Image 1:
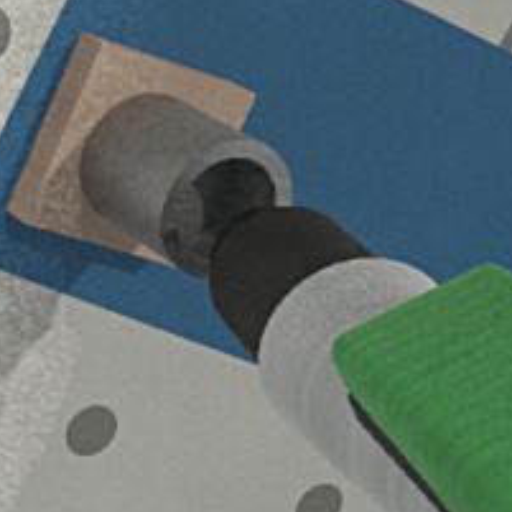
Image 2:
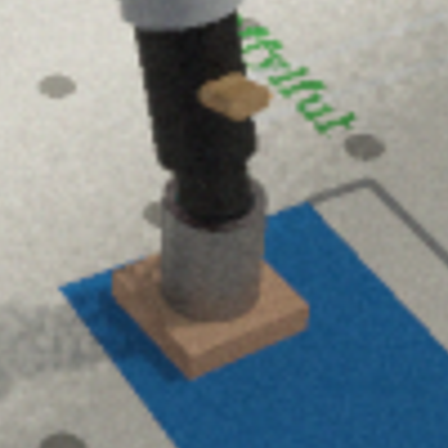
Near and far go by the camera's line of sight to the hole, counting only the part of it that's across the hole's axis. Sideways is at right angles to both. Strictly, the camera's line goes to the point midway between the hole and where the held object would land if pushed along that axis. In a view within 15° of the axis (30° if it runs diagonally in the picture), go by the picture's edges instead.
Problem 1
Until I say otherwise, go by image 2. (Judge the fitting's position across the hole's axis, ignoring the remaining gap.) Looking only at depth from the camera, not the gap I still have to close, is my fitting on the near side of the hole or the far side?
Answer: It's on the near side.

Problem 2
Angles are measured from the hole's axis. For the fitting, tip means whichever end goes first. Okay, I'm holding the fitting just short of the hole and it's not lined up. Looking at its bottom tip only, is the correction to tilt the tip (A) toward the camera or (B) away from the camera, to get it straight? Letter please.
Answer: B

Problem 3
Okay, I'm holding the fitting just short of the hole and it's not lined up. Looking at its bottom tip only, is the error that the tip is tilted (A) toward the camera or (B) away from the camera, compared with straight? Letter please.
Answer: A

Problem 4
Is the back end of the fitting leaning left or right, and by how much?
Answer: Left, 11°

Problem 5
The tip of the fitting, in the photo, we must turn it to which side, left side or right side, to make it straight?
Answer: left

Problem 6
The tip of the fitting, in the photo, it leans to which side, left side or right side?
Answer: right
